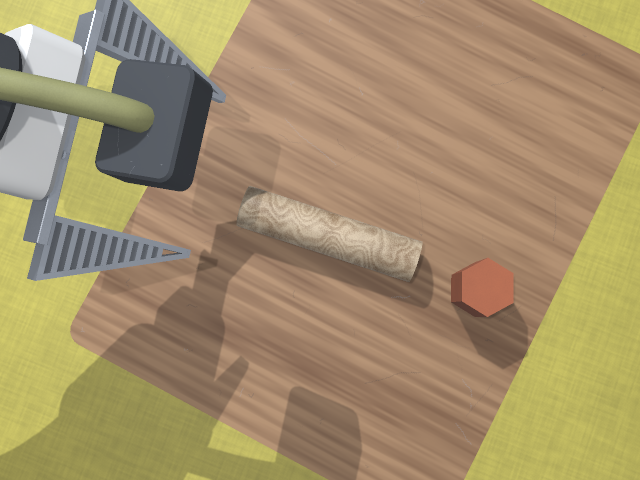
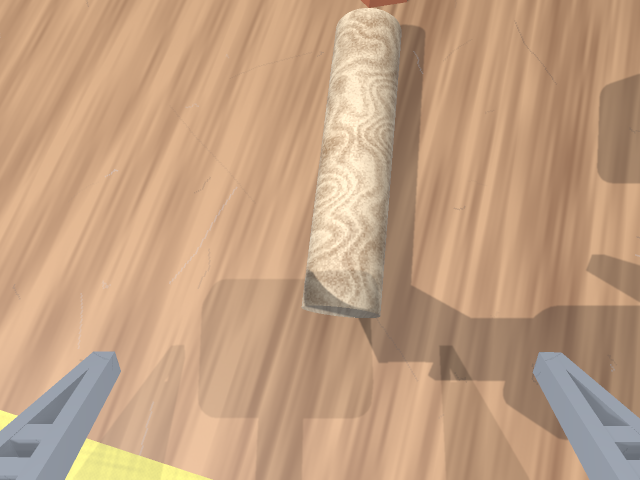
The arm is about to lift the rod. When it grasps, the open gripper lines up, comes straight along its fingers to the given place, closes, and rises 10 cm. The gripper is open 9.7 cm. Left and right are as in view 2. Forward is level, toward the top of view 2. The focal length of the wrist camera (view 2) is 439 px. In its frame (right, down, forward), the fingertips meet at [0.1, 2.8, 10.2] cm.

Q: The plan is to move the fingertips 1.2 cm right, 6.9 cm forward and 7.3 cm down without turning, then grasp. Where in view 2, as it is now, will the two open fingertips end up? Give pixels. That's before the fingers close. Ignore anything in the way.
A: [242, 197] and [464, 197]

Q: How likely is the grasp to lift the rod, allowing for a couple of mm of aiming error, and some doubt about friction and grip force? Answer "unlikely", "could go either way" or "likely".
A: likely
